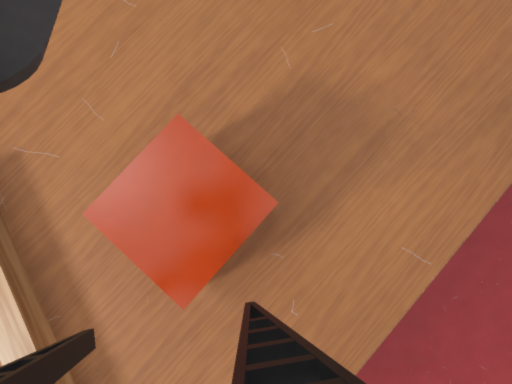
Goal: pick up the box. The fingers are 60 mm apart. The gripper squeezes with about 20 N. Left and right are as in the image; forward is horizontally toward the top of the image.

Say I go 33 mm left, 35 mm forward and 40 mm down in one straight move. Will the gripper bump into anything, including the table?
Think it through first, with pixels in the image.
Path of the gripper's tip: (171, 325) to (132, 233)
Height above the table: 87 mm to 47 mm
After 48 mm, a finger hits the box at (206, 246).
Answer: Yes
